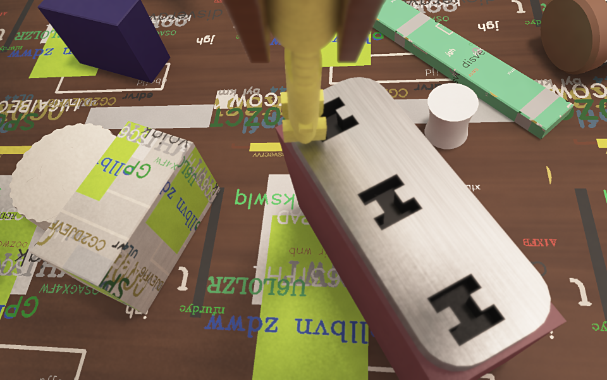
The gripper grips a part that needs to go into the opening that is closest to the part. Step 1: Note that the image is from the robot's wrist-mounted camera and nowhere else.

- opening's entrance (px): (330, 118)
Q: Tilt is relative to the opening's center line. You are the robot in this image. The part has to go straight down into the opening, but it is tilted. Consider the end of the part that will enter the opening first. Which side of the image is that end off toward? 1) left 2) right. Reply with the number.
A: 1
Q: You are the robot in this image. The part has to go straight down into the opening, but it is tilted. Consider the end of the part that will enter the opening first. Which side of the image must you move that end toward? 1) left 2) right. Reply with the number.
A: 2
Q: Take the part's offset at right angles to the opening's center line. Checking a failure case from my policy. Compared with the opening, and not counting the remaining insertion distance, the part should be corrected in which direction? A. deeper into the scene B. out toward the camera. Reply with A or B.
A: A
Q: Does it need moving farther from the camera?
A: Yes.
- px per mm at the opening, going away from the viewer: 2.4
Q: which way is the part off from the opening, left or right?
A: left
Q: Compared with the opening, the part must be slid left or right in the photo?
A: Right
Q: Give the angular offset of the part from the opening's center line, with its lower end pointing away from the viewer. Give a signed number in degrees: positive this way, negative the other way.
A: 13
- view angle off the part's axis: 25 deg
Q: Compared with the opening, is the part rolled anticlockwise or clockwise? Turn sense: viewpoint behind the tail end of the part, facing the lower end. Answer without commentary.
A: clockwise
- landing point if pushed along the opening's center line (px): (304, 132)
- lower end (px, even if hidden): (303, 125)
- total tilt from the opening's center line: 14 deg
